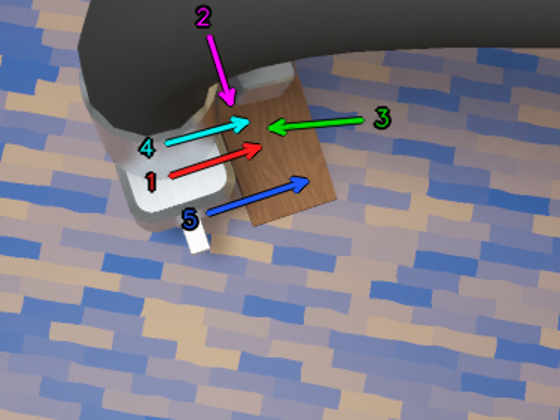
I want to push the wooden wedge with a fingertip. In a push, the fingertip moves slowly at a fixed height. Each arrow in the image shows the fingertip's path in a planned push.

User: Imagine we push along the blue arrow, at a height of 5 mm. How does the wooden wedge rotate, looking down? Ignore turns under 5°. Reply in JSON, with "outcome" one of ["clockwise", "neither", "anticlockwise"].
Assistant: {"outcome": "anticlockwise"}
